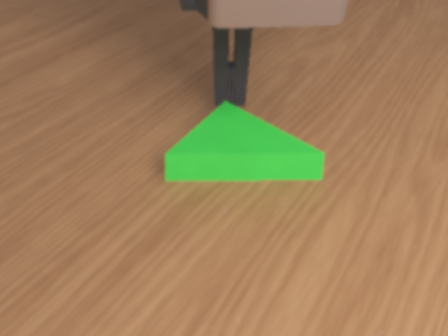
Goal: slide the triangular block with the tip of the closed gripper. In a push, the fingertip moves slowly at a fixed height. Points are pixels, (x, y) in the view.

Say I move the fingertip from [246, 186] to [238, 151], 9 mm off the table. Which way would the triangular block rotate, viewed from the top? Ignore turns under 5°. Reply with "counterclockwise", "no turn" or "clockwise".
no turn
